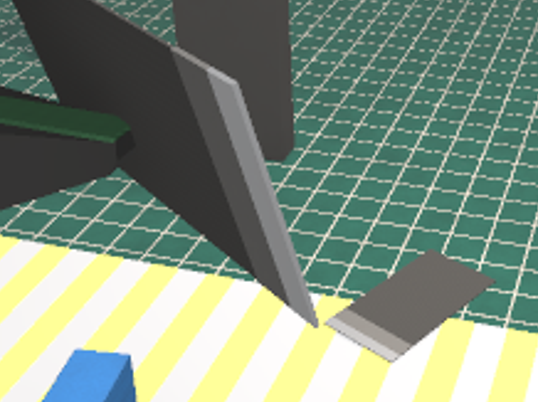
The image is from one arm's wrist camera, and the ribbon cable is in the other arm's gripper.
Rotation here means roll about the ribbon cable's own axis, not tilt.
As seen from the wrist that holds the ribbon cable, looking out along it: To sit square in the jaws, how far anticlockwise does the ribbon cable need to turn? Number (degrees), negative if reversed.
19
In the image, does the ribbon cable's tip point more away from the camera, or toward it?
Toward
